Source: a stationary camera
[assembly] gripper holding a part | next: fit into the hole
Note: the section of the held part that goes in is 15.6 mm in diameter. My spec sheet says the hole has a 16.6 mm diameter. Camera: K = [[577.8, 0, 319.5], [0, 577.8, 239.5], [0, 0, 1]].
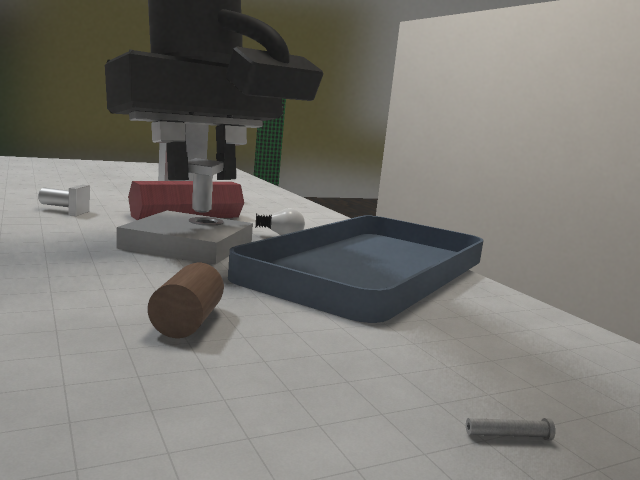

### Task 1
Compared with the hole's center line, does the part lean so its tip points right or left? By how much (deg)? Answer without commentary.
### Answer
1° right
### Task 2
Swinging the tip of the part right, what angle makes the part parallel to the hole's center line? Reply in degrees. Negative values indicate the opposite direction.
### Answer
-1
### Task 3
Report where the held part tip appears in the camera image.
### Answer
(201, 210)
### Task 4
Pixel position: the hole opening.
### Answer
(206, 220)
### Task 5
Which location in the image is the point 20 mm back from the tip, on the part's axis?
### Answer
(202, 186)
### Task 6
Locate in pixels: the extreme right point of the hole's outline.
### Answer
(216, 221)
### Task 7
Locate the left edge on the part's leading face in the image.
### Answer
(194, 210)
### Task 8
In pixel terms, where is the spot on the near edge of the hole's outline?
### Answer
(206, 222)
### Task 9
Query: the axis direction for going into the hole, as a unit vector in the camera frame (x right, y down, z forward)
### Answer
[-0.10, 0.97, 0.23]
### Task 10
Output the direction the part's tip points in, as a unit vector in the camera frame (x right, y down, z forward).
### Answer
[-0.09, 0.95, 0.30]
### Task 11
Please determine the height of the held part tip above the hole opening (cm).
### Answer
0.81
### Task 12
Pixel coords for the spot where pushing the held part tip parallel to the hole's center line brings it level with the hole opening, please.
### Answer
(201, 220)
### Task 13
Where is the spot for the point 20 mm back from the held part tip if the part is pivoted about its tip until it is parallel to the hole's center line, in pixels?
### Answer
(203, 186)
